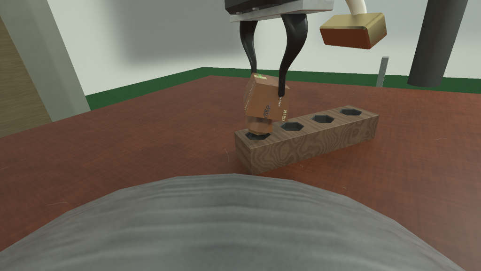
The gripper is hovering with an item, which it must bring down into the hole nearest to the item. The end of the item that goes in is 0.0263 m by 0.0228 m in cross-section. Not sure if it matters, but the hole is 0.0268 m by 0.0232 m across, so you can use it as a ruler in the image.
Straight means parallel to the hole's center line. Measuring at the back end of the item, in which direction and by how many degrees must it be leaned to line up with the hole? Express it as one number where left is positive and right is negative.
+14.4°
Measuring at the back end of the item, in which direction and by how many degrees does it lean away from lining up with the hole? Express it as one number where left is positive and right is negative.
-14.4°
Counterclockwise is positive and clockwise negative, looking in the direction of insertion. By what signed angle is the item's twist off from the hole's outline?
-19.7°
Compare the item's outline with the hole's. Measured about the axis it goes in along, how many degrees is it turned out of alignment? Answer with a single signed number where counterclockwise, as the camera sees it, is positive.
-19.7 degrees
